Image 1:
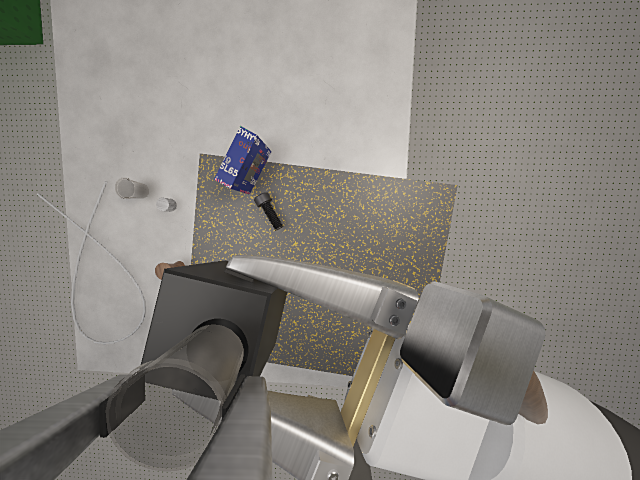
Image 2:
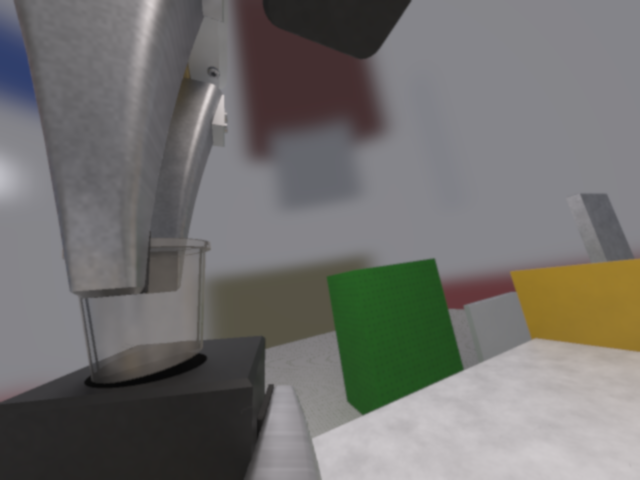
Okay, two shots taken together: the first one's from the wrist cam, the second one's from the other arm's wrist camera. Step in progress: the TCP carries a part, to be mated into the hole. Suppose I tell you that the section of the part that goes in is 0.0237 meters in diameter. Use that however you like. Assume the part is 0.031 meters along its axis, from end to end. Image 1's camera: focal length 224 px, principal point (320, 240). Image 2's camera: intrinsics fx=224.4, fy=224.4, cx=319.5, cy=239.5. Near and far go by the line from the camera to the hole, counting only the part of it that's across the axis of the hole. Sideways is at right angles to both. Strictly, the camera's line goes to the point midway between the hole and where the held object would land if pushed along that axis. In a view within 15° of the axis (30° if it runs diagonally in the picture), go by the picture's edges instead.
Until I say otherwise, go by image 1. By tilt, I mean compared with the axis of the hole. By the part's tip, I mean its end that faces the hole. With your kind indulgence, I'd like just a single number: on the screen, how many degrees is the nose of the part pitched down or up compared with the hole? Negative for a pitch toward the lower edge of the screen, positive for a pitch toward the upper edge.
+7°
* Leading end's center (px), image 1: (214, 352)
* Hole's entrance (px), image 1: (217, 349)
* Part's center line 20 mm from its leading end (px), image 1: (187, 389)
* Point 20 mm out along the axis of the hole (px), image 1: (189, 377)
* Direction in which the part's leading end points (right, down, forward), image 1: [-0.04, -0.09, 0.99]
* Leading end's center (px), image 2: (153, 359)
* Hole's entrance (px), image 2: (153, 366)
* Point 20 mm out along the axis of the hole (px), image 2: (161, 290)
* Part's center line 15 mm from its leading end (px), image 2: (150, 303)
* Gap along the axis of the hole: 2 mm
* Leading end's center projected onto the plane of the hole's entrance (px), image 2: (153, 366)
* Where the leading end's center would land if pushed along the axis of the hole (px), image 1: (216, 350)

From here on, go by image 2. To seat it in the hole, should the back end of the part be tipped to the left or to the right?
right

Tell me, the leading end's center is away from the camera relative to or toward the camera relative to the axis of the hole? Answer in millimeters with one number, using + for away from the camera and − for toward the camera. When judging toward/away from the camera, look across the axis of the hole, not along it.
1
